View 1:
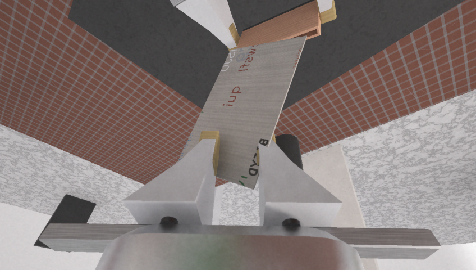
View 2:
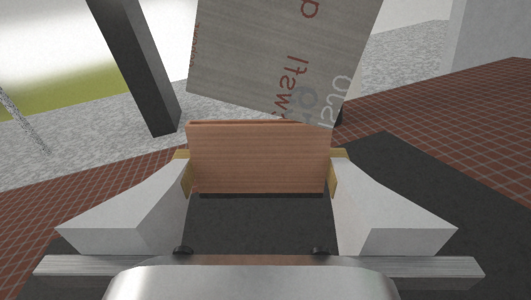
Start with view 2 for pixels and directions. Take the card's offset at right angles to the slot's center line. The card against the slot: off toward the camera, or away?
toward the camera
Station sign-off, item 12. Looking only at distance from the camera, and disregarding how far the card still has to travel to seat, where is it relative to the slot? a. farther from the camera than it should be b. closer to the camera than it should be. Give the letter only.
b
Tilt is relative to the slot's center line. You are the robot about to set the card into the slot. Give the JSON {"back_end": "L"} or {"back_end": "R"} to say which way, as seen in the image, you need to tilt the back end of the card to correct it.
{"back_end": "L"}
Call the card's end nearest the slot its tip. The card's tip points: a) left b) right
a
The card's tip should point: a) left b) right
b
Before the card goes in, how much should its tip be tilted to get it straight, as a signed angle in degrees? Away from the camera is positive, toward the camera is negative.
+8.2°
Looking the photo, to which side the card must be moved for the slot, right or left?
Left
